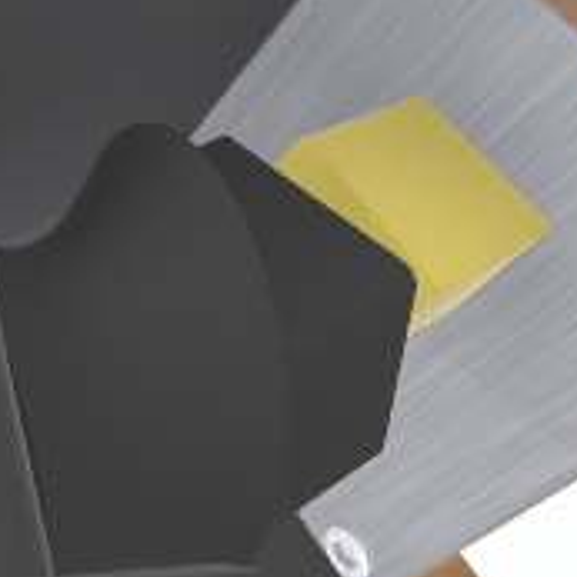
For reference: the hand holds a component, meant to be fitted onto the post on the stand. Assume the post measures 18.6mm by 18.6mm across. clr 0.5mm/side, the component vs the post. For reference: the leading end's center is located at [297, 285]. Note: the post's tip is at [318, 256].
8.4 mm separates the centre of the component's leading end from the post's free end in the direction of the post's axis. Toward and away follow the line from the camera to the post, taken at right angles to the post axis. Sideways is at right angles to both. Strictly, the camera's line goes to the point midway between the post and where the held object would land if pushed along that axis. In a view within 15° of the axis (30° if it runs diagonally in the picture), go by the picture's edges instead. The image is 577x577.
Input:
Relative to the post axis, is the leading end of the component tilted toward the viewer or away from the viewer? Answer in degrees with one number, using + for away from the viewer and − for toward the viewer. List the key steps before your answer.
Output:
If it were straight, the component would be seen about 42° from end-on
It's seen about 52° from end-on
Its tail end leans 52 - 42 = 10° away from the viewer, so its leading end points toward the viewer
Final answer: -10
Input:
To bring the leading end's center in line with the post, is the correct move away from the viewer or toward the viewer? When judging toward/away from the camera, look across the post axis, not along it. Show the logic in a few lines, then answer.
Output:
Leading end at [297, 285], post at [318, 256]
Gap along the axis ≈ 8.4 mm
Pushed straight on, it lands at [346, 260]
Its miss has a component of 22.4 px toward the viewer
Scale that way ≈ 7.33 px/mm
Offset = 22.4 / 7.33 = 3.1 mm
Final answer: Away
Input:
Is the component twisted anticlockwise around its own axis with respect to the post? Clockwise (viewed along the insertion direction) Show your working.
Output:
Across its leading end, its midline runs from [211, 214] to [401, 369]
Matched to the post, that would run from [221, 187] to [386, 397]
So it's rolled about 22° anticlockwise
Final answer: Yes
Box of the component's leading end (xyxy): [202, 128, 422, 460]
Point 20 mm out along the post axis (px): [194, 316]
